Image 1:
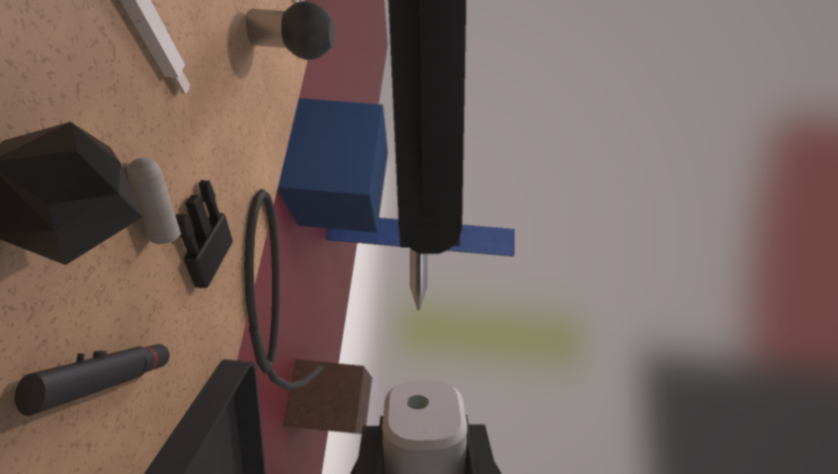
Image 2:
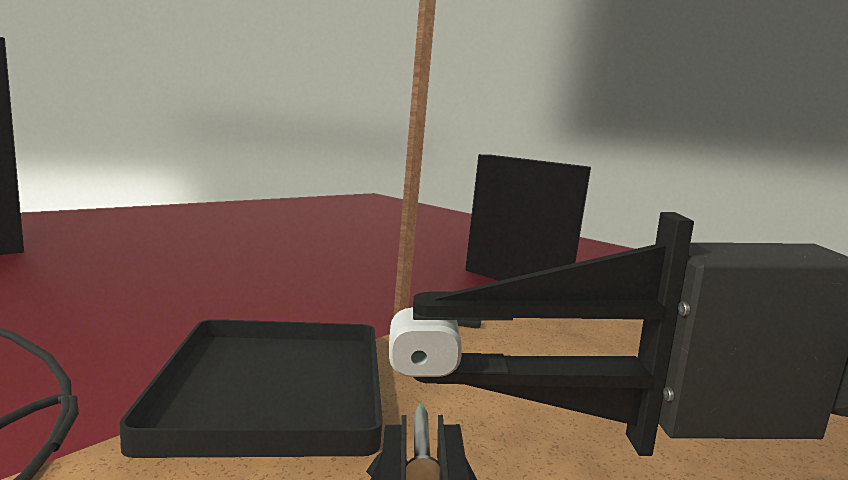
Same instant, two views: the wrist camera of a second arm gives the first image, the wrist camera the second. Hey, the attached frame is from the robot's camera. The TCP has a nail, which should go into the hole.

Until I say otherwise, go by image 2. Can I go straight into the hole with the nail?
Yes. It's lined up and straight, so push it straight in.
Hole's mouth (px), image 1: (417, 402)
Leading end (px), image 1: (418, 310)
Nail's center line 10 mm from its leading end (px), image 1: (418, 270)
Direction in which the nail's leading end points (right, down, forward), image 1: [0.00, 0.95, 0.32]
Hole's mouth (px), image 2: (419, 357)
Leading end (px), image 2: (420, 402)
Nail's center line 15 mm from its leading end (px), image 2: (421, 435)
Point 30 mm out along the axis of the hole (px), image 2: (420, 411)
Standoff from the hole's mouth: 26 mm
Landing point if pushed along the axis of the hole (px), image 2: (419, 357)
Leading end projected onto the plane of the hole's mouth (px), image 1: (418, 402)
